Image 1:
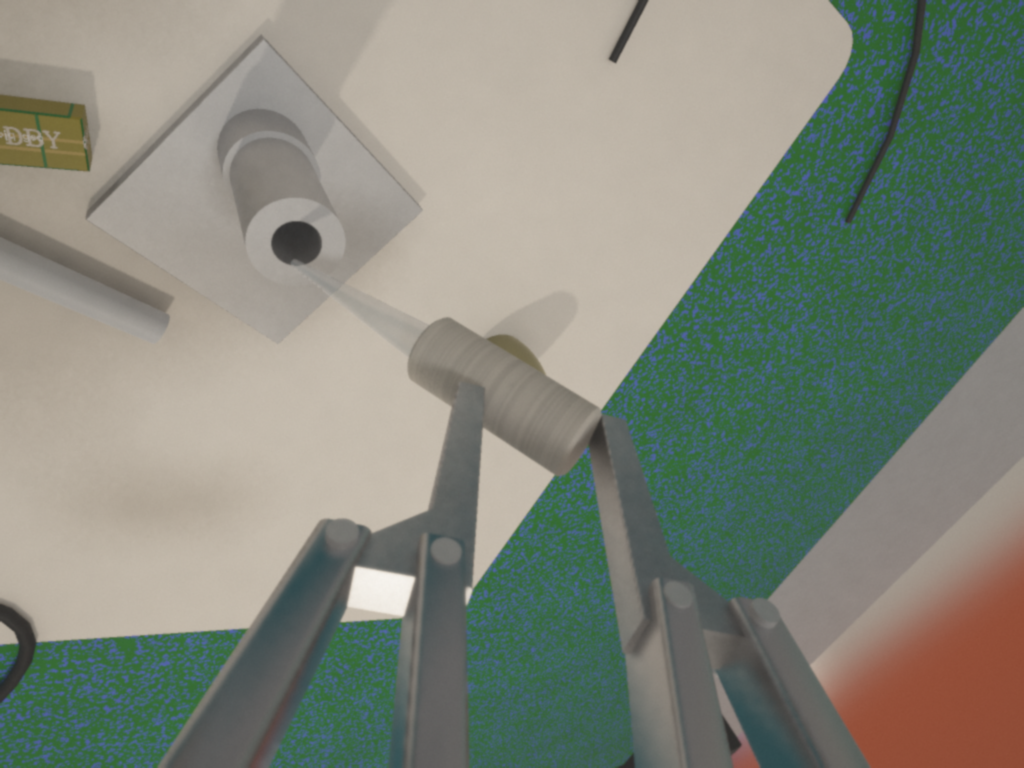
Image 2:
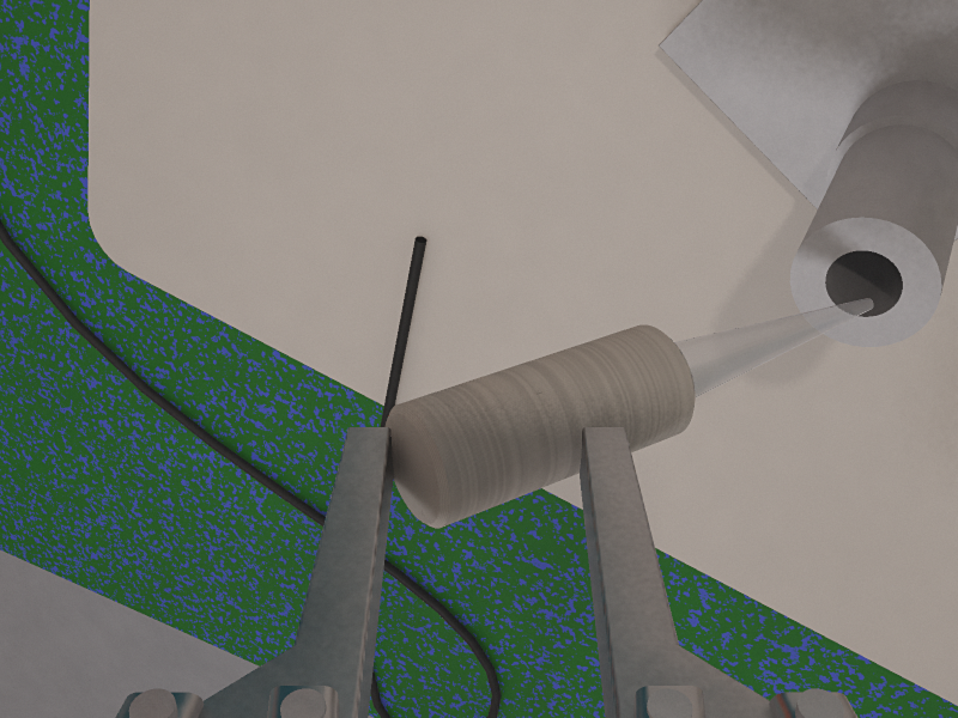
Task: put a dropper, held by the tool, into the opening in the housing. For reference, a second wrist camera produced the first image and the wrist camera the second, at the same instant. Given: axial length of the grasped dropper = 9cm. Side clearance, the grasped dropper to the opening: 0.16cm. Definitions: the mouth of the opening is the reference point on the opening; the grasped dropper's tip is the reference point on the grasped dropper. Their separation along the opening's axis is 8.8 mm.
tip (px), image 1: [293, 262]
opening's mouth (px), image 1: [297, 243]
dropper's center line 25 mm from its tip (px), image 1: [364, 307]
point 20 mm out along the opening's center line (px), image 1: [310, 279]
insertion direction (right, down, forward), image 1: [-0.40, -0.61, 0.69]
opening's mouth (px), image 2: [863, 284]
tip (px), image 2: [869, 303]
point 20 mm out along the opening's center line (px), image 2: [843, 338]
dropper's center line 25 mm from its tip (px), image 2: [762, 342]
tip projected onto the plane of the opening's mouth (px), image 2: [877, 280]
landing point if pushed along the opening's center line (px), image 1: [288, 247]

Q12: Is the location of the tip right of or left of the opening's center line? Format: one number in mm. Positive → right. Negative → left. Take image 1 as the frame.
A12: -2.4

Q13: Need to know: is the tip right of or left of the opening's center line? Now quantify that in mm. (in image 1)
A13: 2.4 mm left

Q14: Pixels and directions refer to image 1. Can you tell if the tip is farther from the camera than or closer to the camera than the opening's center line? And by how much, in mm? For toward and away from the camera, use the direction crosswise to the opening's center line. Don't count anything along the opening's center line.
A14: 0.4 mm farther

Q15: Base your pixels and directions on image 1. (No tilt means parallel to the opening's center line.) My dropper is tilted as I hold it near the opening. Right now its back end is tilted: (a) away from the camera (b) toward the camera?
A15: a

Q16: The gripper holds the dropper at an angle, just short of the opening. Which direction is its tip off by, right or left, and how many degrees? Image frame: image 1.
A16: Left, 30 degrees

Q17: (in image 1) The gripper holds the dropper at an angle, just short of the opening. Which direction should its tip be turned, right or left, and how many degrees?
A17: Right, 30 degrees
